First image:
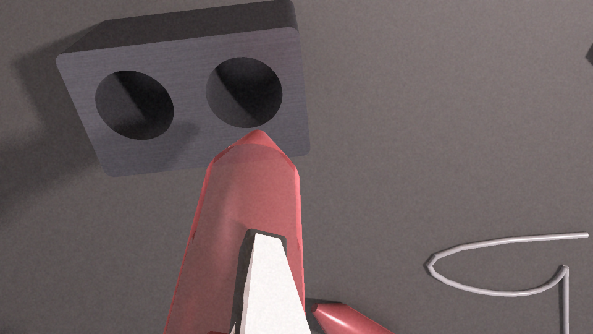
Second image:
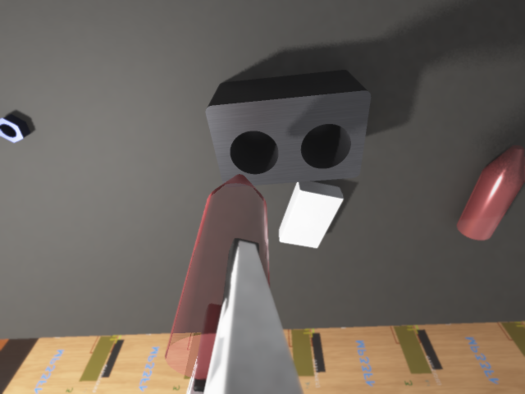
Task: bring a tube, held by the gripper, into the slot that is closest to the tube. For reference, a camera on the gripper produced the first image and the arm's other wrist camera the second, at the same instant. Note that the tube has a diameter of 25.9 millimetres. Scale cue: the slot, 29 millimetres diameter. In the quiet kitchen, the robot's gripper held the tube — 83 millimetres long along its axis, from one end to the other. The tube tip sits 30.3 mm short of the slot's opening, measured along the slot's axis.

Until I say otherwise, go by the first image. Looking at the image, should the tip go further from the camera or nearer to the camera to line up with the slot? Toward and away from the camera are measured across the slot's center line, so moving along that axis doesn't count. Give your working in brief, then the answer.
The first image: tip at [257, 138], slot at [244, 94]
The second image: tip at [239, 179], slot at [254, 153]
Let g be the gap along the axis, d the offset away from the first image's camera, and s the offset to the right in the first image
s ≈ 6.1 mm
In the first image it looks 13.0 mm out along the axis: 0.41 g + 0.91 d - 0.04 s = 13.0
In the second image it looks 13.4 mm out along the axis: 0.48 g - 0.88 d - 0.04 s = 13.4
Solving: g = 30.2 mm, d = 1.0 mm
Answer: nearer
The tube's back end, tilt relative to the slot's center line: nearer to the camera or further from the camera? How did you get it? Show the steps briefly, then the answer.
If it were straight, the tube would be seen about 30° from end-on
It's seen about 32° from end-on
Its back end leans 32 - 30 = 2° further from the camera, so its tip points nearer to the camera
Answer: further
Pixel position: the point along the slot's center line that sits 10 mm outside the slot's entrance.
[242, 105]
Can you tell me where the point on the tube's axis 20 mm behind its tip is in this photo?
[253, 176]
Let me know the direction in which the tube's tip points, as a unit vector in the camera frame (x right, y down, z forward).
[-0.02, -0.59, 0.81]
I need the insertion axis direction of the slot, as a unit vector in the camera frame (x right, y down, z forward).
[-0.05, -0.56, 0.83]
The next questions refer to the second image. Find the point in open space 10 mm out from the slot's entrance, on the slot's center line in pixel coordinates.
[253, 162]
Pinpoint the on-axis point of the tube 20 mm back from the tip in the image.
[237, 204]
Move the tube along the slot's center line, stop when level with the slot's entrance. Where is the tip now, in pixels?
[244, 150]
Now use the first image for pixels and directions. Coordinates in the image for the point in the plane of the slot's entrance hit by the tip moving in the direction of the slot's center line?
[260, 98]
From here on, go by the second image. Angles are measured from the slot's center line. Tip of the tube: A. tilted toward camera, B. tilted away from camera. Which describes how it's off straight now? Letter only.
B
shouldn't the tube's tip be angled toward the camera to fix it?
yes
